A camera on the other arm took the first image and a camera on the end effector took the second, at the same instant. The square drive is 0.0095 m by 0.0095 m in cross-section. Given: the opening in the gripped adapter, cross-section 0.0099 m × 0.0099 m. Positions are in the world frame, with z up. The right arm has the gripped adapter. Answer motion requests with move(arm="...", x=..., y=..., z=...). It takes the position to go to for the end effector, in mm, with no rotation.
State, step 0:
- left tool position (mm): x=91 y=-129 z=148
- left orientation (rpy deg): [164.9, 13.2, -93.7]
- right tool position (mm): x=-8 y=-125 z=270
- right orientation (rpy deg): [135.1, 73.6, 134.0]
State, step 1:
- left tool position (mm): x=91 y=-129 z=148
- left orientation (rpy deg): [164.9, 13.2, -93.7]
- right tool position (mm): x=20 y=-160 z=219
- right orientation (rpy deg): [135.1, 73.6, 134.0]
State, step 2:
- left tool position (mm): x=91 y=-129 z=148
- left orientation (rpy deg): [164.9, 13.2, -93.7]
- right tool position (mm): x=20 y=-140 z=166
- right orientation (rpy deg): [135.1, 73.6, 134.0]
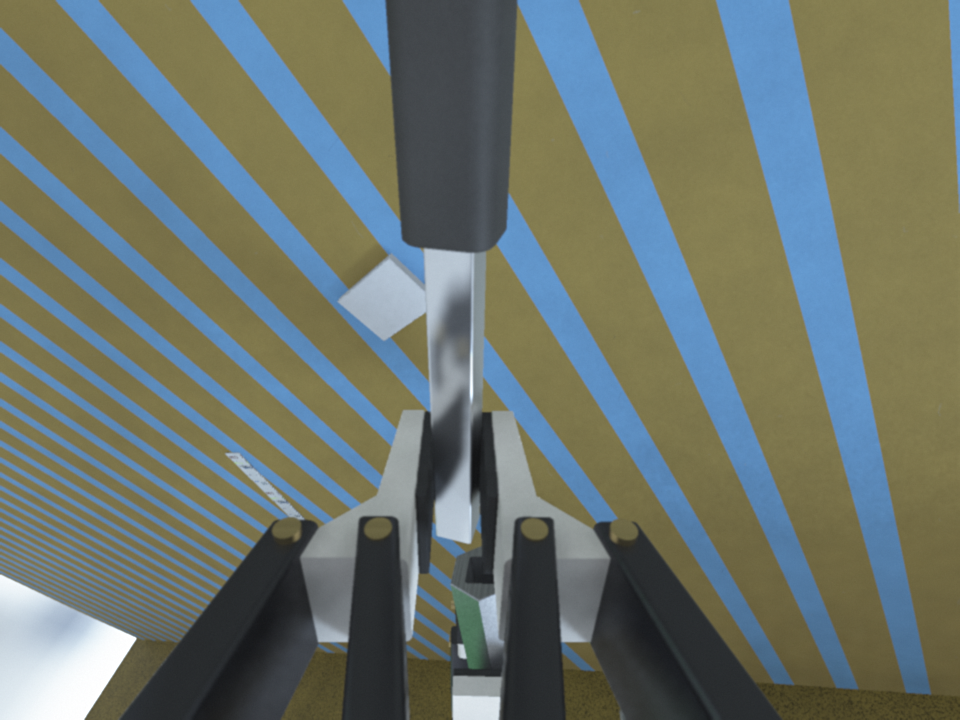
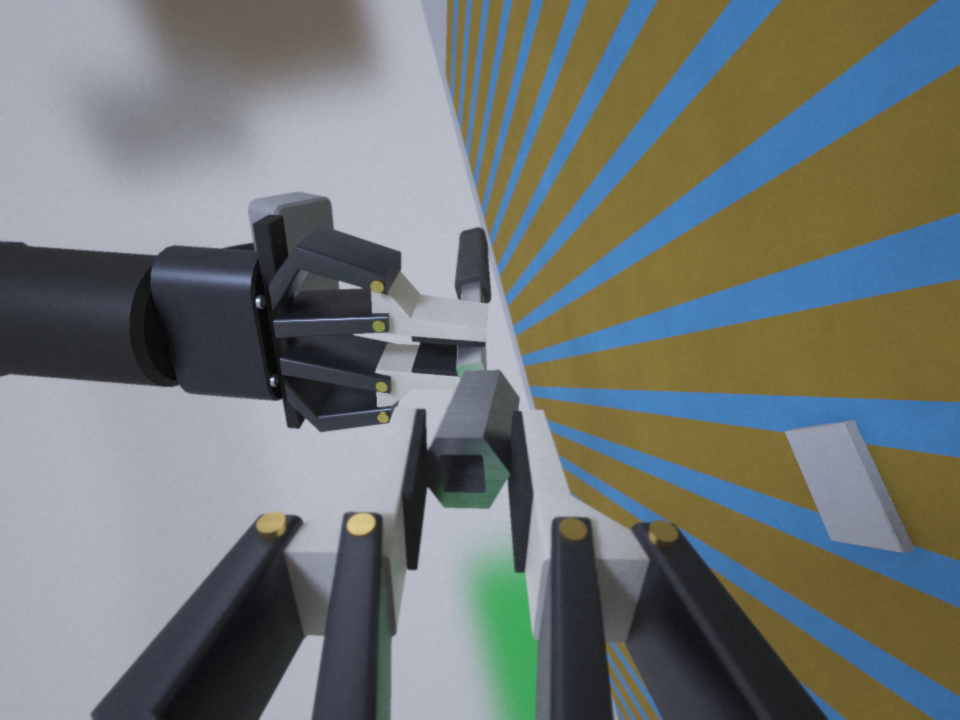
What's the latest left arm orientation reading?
[164.9, 13.2, -93.7]
